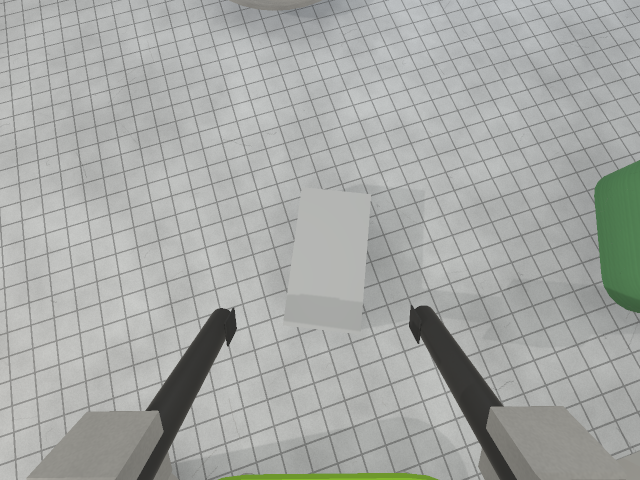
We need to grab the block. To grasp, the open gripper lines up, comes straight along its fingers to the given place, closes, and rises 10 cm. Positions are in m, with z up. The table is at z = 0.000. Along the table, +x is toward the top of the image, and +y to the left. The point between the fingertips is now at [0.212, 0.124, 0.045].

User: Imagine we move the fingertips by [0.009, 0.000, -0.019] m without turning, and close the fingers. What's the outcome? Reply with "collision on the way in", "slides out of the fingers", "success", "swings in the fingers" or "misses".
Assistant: success
